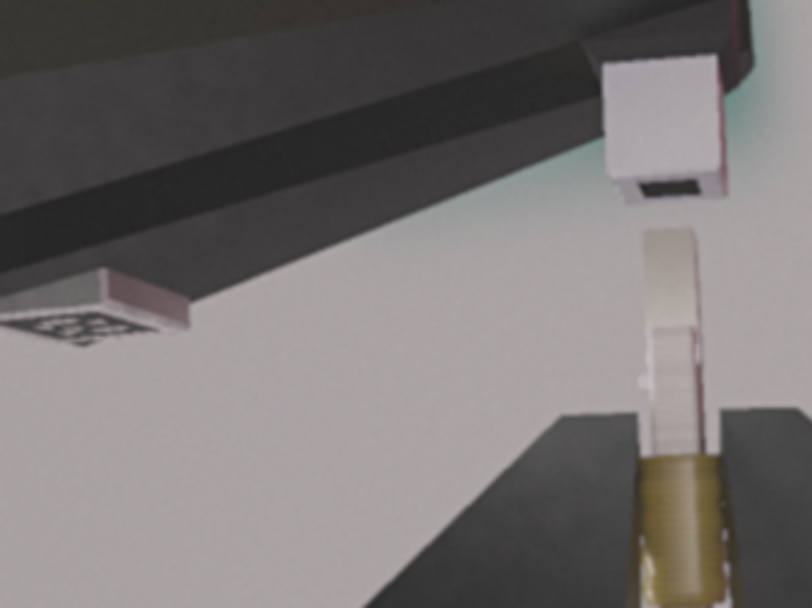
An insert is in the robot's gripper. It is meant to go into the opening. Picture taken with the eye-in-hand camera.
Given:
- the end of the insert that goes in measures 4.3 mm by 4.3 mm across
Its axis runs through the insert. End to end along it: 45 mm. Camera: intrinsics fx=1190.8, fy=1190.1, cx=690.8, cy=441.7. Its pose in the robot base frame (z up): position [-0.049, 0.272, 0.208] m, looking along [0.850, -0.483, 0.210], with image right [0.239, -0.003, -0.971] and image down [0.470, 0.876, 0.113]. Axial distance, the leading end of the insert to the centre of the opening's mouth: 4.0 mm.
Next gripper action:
It's lined up and straight, so push it straight in.
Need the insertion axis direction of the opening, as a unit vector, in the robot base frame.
[-0.42, -0.91, -0.06]
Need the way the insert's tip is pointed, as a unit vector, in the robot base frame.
[-0.42, -0.90, -0.05]
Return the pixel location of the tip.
(670, 234)
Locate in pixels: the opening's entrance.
(670, 188)
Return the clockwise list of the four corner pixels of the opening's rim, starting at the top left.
(638, 182), (695, 178), (701, 194), (646, 198)
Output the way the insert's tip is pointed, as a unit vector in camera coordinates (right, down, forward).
[-0.05, -1.00, 0.07]
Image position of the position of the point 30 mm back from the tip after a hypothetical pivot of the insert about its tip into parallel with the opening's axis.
(685, 589)
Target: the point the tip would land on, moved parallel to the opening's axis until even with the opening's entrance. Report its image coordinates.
(668, 188)
